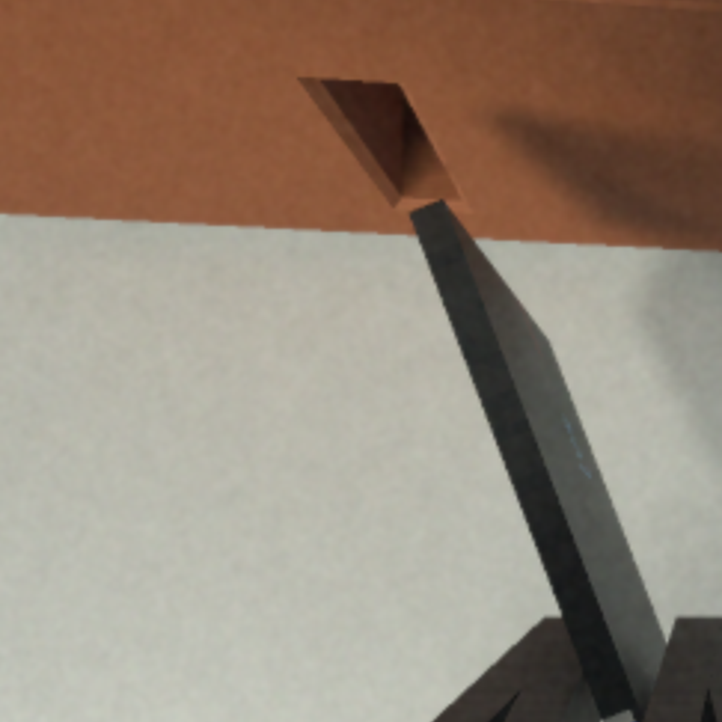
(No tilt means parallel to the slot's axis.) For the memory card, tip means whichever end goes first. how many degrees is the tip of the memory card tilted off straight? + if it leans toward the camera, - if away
-16°
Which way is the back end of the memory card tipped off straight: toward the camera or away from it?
The back end is tipped toward the camera.
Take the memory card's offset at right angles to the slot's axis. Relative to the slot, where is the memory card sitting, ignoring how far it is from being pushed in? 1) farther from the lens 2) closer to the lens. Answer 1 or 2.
2
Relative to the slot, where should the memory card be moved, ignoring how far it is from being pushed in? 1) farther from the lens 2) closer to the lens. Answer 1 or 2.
1
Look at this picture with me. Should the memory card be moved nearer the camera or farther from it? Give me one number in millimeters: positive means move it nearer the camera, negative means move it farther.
-4.1 mm
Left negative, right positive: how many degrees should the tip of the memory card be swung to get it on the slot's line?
19°
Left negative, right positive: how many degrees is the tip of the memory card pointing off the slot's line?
-19°
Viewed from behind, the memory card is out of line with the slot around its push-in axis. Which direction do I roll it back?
Clockwise
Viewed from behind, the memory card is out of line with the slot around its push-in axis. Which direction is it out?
Counterclockwise
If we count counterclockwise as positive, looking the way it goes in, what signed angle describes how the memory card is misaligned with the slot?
8°
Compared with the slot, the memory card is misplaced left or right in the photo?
Right
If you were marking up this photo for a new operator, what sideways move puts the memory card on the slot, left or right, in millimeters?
Left, 5.6 mm
